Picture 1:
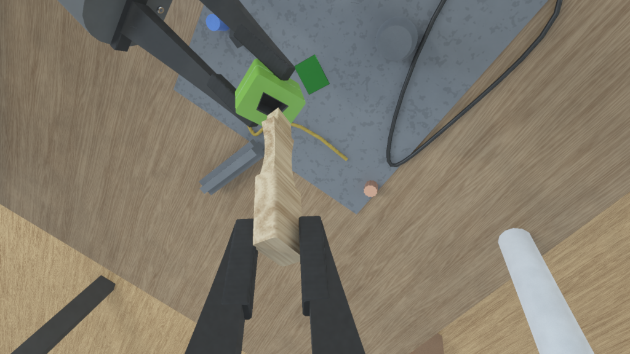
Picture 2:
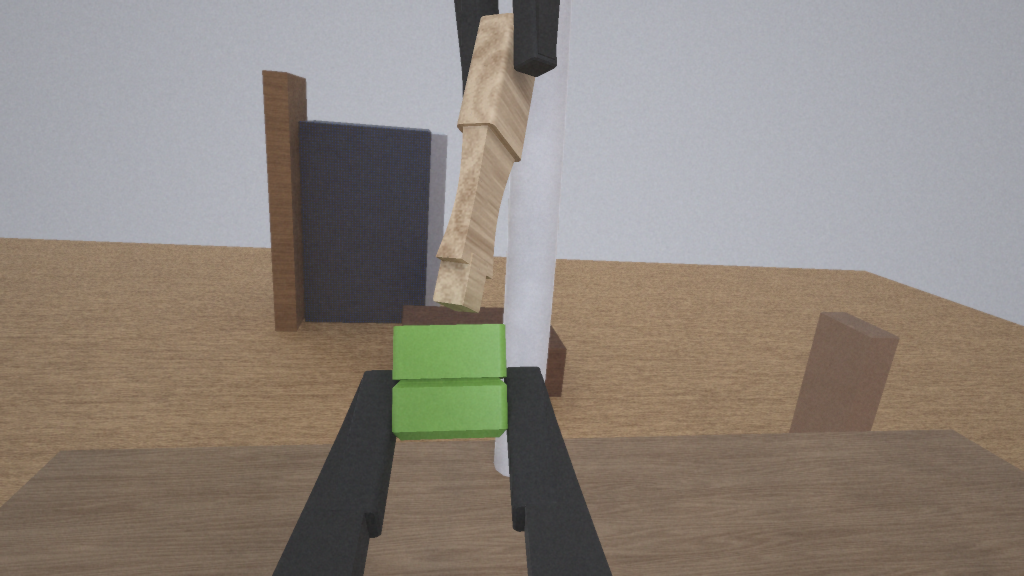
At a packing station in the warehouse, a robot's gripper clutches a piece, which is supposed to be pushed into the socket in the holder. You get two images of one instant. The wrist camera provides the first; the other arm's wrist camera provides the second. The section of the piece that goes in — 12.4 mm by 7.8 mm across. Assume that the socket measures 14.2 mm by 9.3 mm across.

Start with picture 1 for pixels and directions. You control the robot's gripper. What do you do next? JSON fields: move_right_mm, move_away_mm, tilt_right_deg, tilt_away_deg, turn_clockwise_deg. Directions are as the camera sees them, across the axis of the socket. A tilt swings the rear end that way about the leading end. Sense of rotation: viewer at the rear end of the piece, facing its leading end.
{"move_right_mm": -2.5, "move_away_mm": -3.7, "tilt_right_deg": 7, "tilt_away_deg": -9, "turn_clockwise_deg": -25}
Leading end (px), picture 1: [278, 118]
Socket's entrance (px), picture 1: [271, 107]
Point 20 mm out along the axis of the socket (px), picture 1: [274, 126]
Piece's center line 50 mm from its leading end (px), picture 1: [278, 194]
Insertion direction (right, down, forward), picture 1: [-0.19, -0.63, 0.76]
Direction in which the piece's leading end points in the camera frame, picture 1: [-0.08, -0.75, 0.65]
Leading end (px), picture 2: [457, 307]
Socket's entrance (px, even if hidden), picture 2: [452, 331]
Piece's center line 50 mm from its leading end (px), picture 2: [493, 128]
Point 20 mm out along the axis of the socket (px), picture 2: [452, 252]
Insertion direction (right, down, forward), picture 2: [0.03, 0.98, -0.18]
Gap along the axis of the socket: 6.6 mm
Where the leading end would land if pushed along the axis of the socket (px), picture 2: [458, 333]
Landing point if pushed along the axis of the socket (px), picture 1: [276, 112]
